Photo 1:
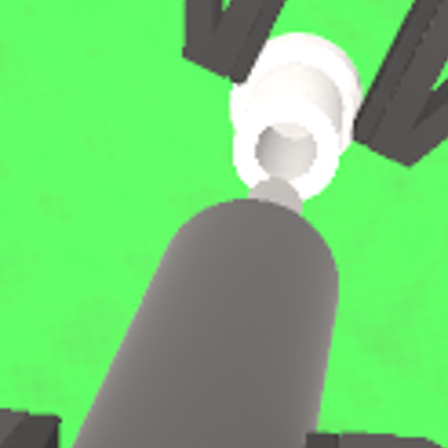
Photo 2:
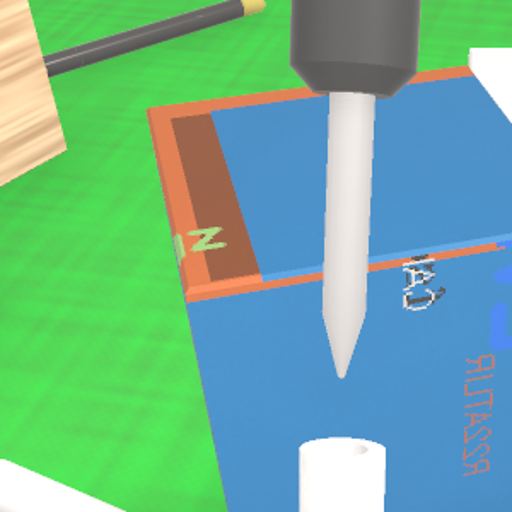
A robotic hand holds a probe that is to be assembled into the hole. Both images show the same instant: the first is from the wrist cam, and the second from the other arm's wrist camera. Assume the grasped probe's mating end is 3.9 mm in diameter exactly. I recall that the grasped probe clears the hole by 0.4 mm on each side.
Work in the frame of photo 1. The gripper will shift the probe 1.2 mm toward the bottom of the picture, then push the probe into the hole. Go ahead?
Not yet. That move goes the wrong way. Shift the probe 1.2 mm toward the top of the picture. Then push it straight in.
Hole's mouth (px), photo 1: [286, 151]
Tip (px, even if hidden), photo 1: [280, 185]
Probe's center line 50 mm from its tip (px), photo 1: [208, 415]
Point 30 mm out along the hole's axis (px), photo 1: [265, 245]
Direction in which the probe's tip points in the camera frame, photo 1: [0.04, -0.21, 0.98]
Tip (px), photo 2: [341, 377]
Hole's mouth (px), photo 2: [342, 448]
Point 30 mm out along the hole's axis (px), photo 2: [350, 104]
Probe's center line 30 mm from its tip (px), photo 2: [355, 25]
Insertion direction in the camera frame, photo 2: [-0.04, 0.96, 0.26]
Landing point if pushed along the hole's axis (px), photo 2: [339, 445]
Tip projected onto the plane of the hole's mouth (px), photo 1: [284, 167]
